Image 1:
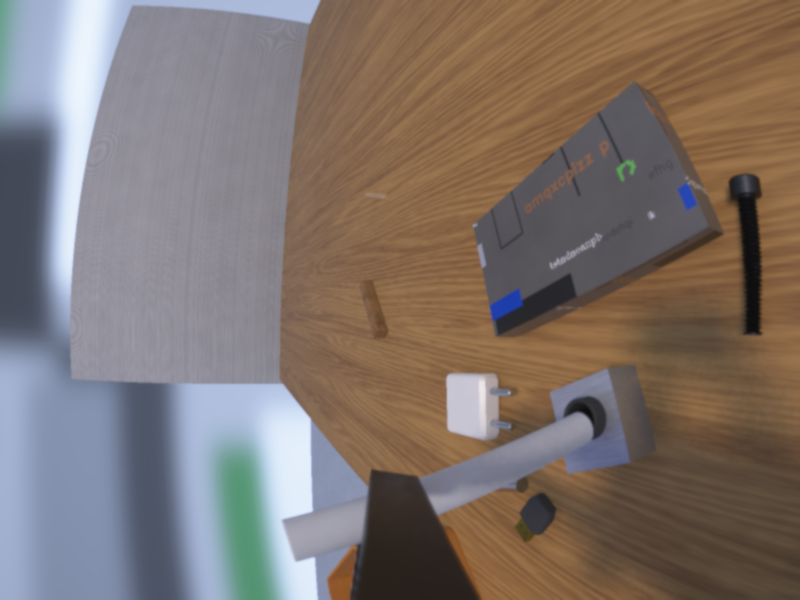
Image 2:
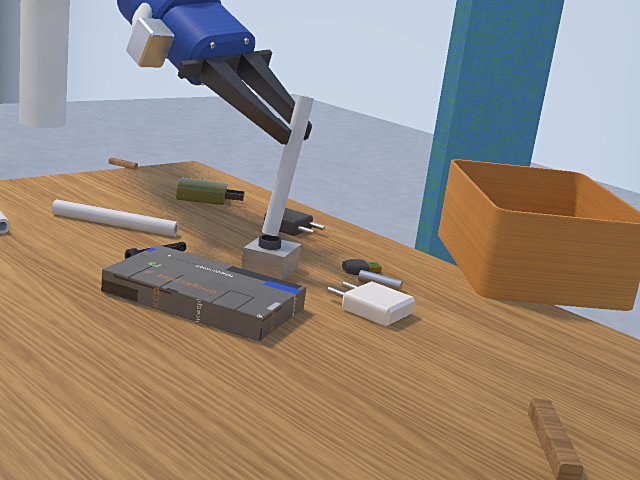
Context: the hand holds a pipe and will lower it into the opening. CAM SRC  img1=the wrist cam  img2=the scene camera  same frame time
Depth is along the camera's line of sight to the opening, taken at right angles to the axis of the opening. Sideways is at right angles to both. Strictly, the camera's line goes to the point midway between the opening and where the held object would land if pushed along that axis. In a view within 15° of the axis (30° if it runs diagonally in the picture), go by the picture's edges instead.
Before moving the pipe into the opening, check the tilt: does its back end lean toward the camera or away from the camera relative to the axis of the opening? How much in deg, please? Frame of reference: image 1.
Away, 5°
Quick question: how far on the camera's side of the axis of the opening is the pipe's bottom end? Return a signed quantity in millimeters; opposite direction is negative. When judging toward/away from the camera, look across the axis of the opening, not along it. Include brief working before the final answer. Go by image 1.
Image 1: tip at (580, 428), opening at (578, 420)
Image 2: tip at (269, 233), opening at (270, 238)
Let g be the gap along the axis, d the offset away from image 1's camera, and s the offset downward in image 1
s ≈ 3.1 mm
In image 1 it looks -0.1 mm out along the axis: 0.66 g + 0.75 d - 0.01 s = -0.1
In image 2 it looks 3.5 mm out along the axis: 0.95 g - 0.12 d + 0.3 s = 3.5
Solving: g = 2.4 mm, d = -2.2 mm
Answer: +2.2
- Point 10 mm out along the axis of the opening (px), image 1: (562, 424)
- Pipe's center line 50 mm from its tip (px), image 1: (476, 477)
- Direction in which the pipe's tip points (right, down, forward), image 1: [0.90, -0.15, 0.41]
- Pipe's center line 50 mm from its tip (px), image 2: (285, 173)
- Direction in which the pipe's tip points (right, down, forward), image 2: [-0.26, 0.95, 0.18]
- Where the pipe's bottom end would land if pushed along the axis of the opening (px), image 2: (269, 236)
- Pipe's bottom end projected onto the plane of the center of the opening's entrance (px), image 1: (584, 427)
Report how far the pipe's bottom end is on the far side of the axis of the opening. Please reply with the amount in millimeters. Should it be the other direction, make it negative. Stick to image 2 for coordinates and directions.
+3.8
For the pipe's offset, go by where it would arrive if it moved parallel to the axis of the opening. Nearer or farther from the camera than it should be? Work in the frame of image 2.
farther
